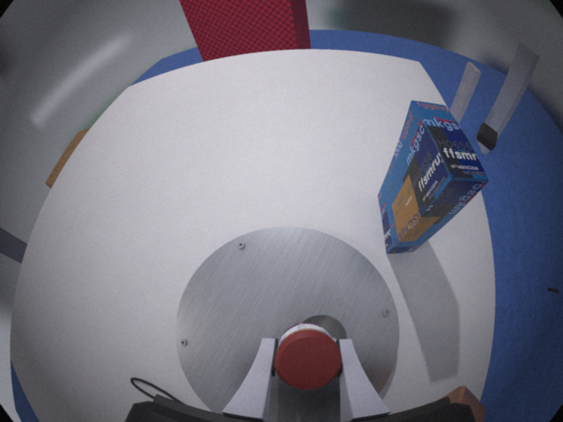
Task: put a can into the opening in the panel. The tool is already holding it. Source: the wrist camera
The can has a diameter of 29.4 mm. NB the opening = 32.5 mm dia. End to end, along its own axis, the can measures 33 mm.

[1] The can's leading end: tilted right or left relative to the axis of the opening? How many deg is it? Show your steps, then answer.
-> Leading end at (305, 345)
30 mm back along its center line: (308, 361)
If it were straight, that would be at (302, 354)
The difference has a component of 6.1 px right
At about 2.29 px/mm, that's 6.1 / 2.29 = 2.7 mm
Its rear end leans asin(2.7 / 30) = 5° that way, so its leading end points left
Final answer: Left, 5 degrees
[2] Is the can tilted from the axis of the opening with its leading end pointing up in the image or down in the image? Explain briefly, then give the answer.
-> Leading end at (305, 345)
30 mm back along its center line: (308, 361)
If it were straight, that would be at (302, 354)
The difference has a component of 7.2 px down in the image
At about 2.07 px/mm, that's 7.2 / 2.07 = 3.5 mm
Its rear end leans asin(3.5 / 30) = 7° that way, so its leading end points up in the image
Final answer: Up
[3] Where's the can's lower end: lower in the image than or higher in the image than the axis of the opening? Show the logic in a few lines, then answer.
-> Leading end at (305, 345), opening at (320, 339)
Gap along the axis ≈ 9.1 mm
Pushed straight in, it lands at (305, 343)
Its miss has a component of 3.1 px down in the image
Scale that way ≈ 1.53 px/mm
Offset = 3.1 / 1.53 = 2.0 mm
Final answer: Lower
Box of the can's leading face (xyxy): [283, 325, 327, 365]
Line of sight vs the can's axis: 15 degrees
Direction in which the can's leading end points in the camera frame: [0.06, 0.37, 0.93]
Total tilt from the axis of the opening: 8 degrees
